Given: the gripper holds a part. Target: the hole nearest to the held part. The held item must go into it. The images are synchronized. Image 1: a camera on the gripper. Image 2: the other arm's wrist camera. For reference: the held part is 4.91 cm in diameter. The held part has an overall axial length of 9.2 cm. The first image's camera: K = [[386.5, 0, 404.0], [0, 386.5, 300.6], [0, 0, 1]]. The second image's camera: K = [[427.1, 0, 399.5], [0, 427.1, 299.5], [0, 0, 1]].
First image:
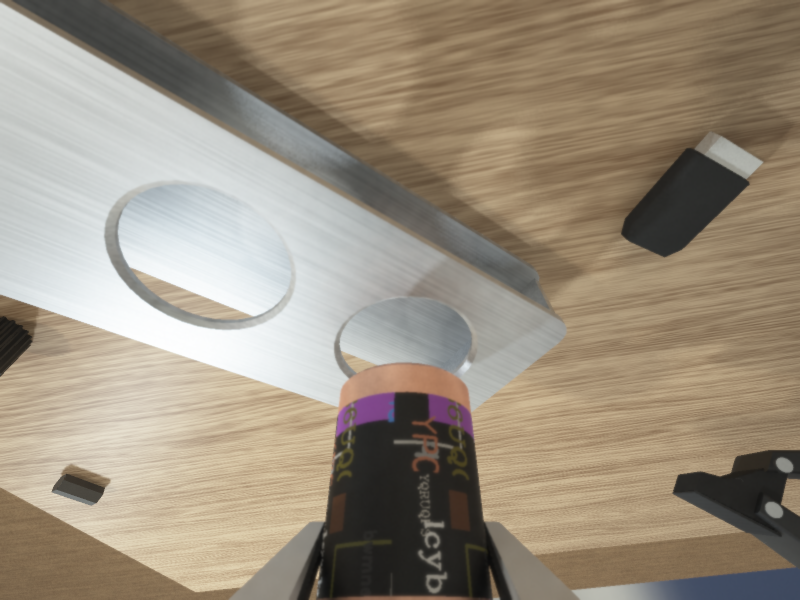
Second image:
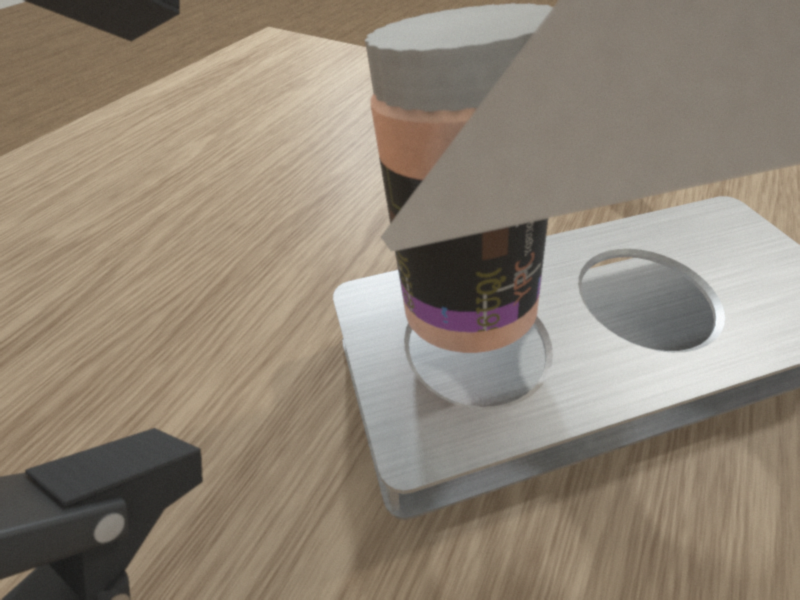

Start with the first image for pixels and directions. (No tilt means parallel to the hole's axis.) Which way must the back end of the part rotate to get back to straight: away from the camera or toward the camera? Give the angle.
Toward the camera, 10°
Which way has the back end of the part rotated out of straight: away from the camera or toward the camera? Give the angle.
Away from the camera, 10°
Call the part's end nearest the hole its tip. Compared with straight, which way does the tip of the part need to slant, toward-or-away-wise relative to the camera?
Away from the camera
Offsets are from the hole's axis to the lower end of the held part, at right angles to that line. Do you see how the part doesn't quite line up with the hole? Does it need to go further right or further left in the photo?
It needs to go further right.
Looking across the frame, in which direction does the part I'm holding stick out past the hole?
To the left.
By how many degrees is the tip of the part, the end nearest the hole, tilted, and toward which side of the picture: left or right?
3° to the right
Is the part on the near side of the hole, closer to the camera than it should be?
No
